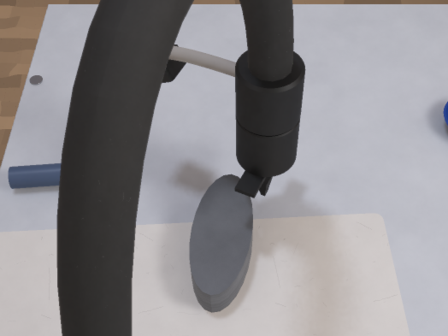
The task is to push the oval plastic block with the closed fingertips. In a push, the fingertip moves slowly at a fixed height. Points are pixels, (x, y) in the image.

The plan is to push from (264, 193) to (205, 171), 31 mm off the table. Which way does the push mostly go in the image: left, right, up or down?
left

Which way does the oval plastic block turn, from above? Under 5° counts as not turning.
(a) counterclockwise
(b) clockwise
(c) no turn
a
